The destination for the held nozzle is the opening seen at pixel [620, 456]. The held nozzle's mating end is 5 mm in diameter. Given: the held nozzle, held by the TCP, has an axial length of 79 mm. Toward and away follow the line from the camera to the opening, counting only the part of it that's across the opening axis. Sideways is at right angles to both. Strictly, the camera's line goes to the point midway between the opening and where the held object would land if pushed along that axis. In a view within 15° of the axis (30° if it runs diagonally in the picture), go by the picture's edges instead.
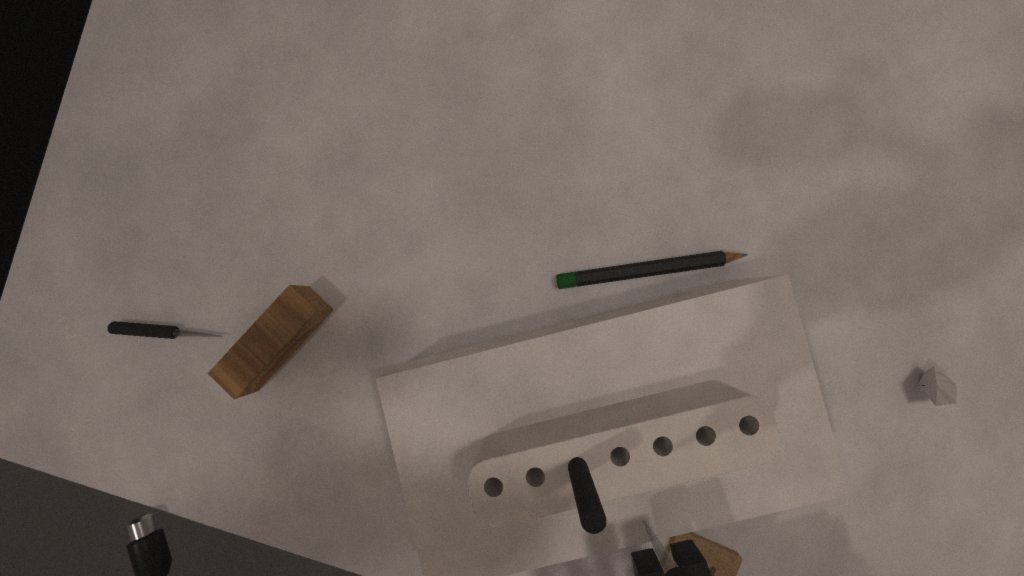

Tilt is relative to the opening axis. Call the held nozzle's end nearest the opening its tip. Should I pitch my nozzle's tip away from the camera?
No.
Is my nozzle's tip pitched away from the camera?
Yes.
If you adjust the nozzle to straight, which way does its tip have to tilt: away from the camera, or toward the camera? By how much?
Toward the camera, 2 degrees
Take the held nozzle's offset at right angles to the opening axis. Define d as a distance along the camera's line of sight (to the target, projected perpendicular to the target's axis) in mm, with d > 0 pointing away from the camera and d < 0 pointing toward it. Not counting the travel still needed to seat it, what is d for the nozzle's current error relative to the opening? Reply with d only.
8
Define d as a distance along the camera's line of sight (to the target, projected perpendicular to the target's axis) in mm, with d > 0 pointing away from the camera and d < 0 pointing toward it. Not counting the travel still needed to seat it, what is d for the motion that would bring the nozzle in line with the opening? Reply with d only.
-8
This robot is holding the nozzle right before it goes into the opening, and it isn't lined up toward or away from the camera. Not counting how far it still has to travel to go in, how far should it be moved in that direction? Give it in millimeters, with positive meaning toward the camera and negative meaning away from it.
+8 mm
